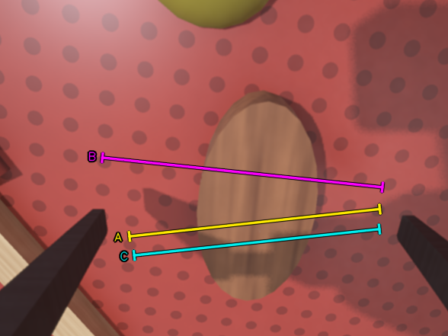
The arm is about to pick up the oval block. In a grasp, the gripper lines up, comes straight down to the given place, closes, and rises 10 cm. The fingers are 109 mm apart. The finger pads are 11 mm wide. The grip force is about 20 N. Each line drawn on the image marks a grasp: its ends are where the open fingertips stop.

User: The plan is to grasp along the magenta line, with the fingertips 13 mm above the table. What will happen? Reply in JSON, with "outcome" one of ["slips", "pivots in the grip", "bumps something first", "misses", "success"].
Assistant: {"outcome": "success"}
